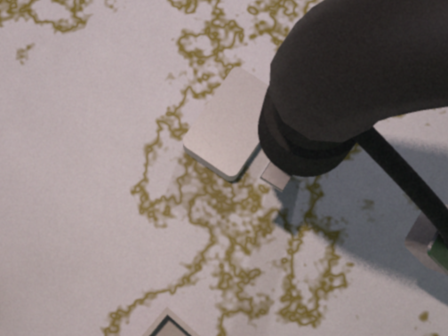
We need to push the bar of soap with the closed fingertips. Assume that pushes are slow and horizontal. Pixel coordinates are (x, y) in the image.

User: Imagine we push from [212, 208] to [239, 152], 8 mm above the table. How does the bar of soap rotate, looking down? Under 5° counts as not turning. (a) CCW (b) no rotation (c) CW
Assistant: a
